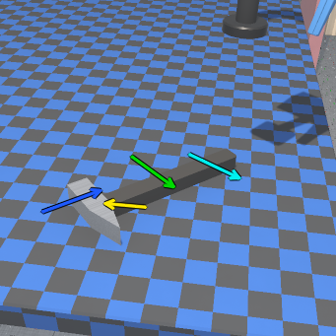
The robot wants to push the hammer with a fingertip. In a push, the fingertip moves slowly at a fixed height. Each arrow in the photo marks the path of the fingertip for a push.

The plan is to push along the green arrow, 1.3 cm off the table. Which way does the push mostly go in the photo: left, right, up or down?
right

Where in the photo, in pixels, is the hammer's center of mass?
(103, 204)

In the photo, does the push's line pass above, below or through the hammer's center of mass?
Above it

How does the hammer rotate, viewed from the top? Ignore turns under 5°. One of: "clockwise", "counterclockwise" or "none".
clockwise
